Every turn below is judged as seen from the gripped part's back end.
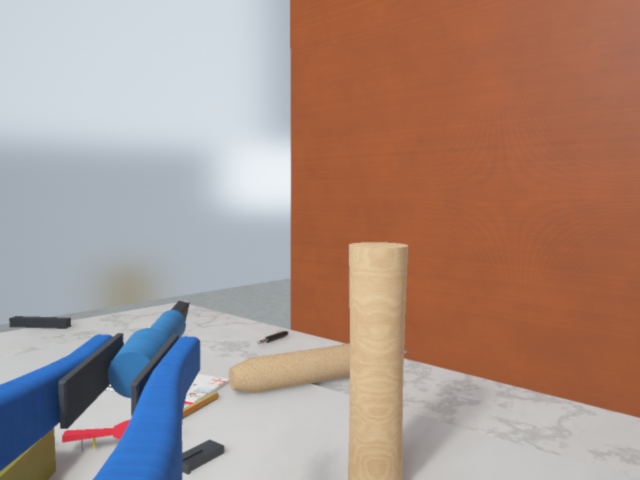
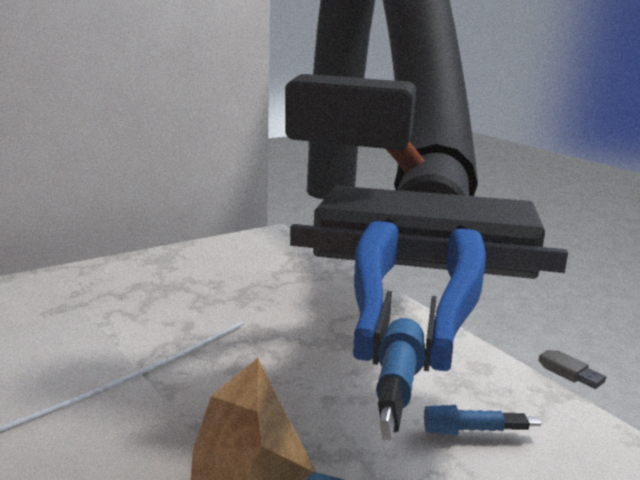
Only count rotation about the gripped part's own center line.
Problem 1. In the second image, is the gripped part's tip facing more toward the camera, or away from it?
toward
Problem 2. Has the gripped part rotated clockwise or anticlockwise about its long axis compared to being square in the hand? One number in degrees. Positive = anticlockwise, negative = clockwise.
-13
